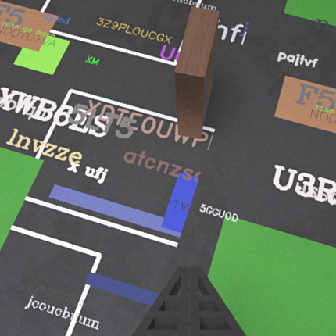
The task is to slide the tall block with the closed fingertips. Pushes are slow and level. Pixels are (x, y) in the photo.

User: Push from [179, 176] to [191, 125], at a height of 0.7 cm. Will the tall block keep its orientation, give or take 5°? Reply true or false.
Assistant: true
